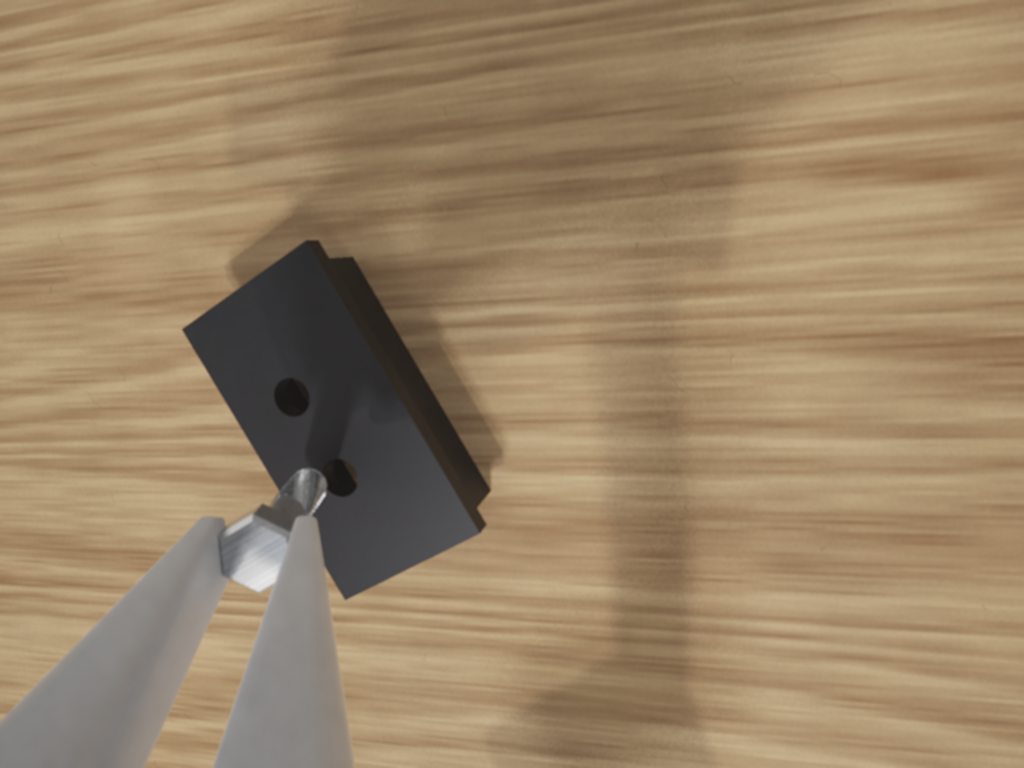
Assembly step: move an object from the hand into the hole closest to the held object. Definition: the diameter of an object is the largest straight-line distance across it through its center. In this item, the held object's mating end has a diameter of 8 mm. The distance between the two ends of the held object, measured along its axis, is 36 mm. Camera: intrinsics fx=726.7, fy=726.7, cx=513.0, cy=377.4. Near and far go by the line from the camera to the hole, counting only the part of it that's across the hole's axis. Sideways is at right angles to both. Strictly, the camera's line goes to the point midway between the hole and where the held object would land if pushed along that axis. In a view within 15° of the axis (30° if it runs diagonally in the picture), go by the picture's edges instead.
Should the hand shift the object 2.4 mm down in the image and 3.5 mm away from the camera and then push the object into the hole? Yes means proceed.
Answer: No. That move goes the wrong way. Swing the object's rear end 9° up in the image and 13° away from the camera, pivoting on its tip. Shift the object 2.4 mm down in the image and 3.5 mm toward the camera. Then push it straight in.

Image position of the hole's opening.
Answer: (339, 477)

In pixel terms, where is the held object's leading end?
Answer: (309, 485)

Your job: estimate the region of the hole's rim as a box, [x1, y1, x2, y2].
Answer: [322, 458, 358, 496]

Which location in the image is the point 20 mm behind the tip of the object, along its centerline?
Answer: (282, 520)

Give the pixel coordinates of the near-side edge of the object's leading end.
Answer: (323, 475)

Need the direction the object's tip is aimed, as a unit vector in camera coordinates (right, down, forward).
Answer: [-0.02, -0.19, 0.98]

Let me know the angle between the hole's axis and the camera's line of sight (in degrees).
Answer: 34°

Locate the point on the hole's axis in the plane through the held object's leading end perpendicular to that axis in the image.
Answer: (326, 486)

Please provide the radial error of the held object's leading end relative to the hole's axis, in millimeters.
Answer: 4.2 mm
